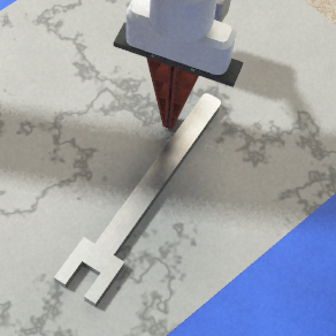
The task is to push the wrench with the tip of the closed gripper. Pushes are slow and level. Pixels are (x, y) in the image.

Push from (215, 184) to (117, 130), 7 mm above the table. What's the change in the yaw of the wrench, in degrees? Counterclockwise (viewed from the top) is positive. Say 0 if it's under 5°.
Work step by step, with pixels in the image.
In the image, it goes mostly left.
The center of mass is at (141, 199).
The push's line passes above the center of mass.
Pushing left, above the center of mass, turns it counterclockwise.
Answer: 34
